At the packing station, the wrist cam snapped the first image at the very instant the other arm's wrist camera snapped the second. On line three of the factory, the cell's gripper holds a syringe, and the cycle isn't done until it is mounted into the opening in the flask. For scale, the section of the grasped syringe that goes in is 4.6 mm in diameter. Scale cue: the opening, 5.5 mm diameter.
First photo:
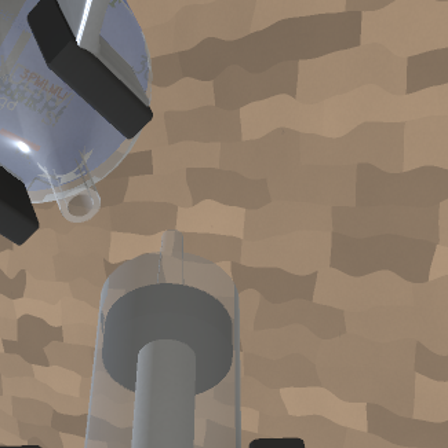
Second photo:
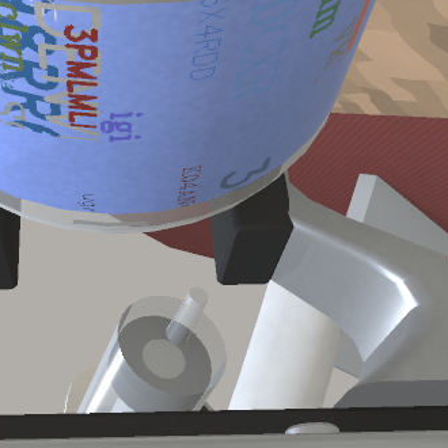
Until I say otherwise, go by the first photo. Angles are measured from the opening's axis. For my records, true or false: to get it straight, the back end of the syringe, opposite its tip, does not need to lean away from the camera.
False
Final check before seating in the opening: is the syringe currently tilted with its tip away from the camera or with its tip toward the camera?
It is tilted with its tip 7° away from the camera.
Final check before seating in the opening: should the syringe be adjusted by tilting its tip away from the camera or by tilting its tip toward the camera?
It should be adjusted by tilting its tip 7° toward the camera.
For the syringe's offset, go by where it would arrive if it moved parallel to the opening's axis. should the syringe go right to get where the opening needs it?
no
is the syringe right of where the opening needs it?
yes
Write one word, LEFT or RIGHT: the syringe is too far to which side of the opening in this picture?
RIGHT
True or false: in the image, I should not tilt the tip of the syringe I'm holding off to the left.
False
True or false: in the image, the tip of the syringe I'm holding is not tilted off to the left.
True
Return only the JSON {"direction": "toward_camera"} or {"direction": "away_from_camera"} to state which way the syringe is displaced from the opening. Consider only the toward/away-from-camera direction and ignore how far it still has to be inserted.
{"direction": "toward_camera"}
